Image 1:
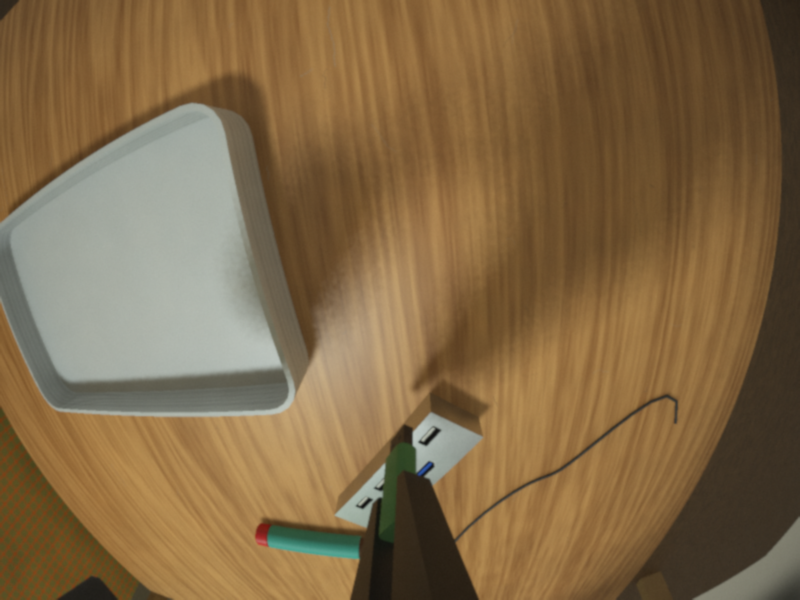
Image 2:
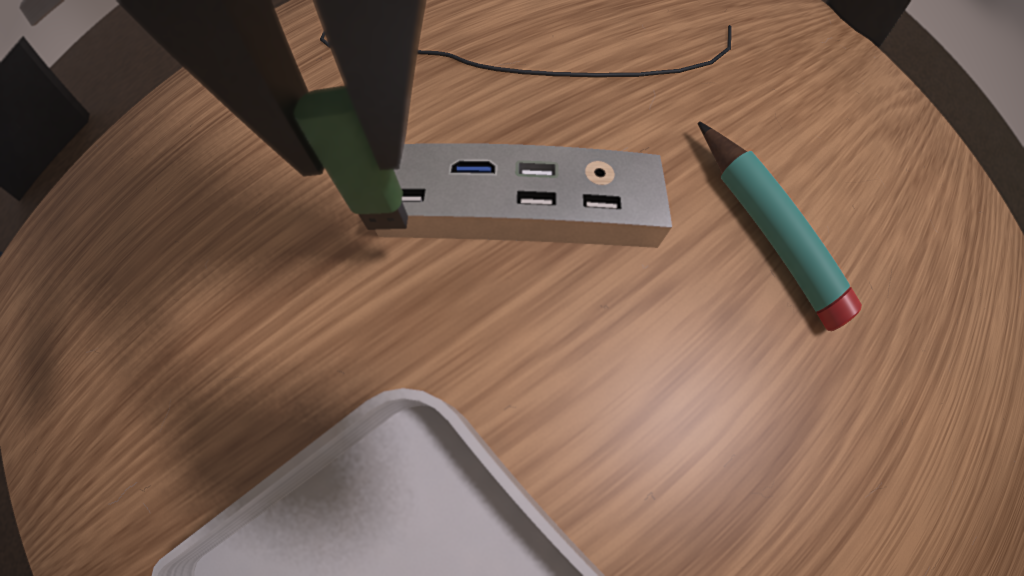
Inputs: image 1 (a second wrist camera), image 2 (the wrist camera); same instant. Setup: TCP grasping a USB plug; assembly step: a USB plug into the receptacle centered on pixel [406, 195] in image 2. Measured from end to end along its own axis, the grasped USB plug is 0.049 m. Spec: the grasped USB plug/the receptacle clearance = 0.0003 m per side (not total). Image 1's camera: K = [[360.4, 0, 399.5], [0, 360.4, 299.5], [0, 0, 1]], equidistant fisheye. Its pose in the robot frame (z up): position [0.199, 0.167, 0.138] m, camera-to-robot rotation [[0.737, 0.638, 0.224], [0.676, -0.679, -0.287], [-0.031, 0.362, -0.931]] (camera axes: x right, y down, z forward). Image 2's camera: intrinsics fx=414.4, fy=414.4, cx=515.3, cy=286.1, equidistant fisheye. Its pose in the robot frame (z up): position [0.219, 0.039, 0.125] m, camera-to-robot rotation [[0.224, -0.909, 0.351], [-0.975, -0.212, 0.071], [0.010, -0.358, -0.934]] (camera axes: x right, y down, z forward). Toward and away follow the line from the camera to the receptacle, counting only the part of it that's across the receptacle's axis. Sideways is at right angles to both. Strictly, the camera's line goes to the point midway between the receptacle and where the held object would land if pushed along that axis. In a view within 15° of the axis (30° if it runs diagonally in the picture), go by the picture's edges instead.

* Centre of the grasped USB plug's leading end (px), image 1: [401, 434]
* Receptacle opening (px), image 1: [429, 436]
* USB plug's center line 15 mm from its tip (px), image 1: [400, 459]
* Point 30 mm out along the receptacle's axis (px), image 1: [432, 486]
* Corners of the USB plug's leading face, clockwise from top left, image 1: [404, 423], [413, 427], [399, 445], [390, 441]
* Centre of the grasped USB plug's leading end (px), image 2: [387, 222]
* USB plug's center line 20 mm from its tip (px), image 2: [367, 183]
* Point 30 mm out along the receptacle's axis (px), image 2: [382, 134]
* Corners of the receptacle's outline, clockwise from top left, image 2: [389, 188], [426, 188], [423, 201], [386, 201]
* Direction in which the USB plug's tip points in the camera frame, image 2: [-0.01, 0.36, 0.93]
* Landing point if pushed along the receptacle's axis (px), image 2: [395, 236]
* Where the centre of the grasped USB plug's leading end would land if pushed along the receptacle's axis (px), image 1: [402, 421]
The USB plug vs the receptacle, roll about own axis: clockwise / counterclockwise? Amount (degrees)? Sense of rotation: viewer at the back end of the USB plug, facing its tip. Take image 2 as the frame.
Counterclockwise, 3 degrees
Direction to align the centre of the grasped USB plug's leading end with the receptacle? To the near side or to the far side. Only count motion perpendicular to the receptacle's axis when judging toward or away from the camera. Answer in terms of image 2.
Far side
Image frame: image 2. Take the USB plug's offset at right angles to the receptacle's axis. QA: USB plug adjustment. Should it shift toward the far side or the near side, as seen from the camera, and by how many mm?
Far side, 12.7 mm
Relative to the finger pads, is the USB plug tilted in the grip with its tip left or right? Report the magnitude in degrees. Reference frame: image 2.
0 degrees
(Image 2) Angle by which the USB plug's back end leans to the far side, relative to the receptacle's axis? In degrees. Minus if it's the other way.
0
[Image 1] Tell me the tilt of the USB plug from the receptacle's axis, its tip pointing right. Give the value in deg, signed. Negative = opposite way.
0
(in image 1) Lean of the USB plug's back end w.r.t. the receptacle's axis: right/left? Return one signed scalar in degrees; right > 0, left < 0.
0
